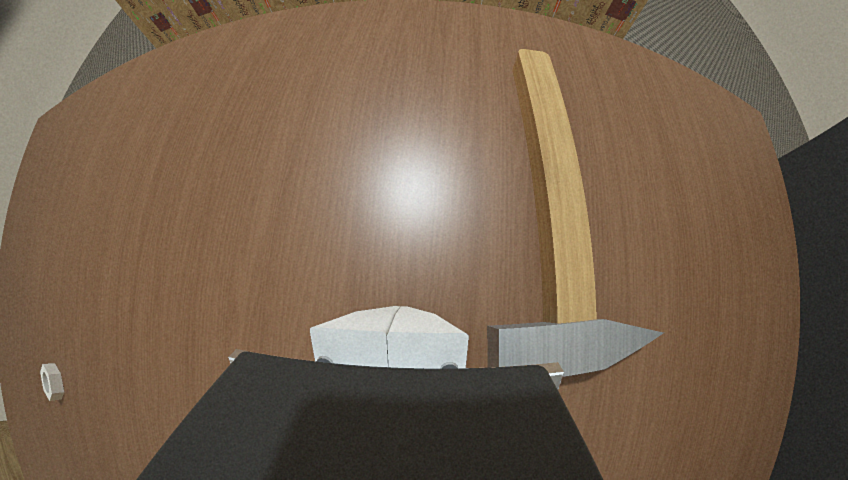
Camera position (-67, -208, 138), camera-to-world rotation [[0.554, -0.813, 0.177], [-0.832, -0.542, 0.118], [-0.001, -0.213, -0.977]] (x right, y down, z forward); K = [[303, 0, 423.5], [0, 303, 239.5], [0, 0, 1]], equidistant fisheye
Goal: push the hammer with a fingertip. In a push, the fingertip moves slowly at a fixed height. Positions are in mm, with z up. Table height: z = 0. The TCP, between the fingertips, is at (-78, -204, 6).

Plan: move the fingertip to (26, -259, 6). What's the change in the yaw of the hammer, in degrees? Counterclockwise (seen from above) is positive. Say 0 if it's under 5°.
-55
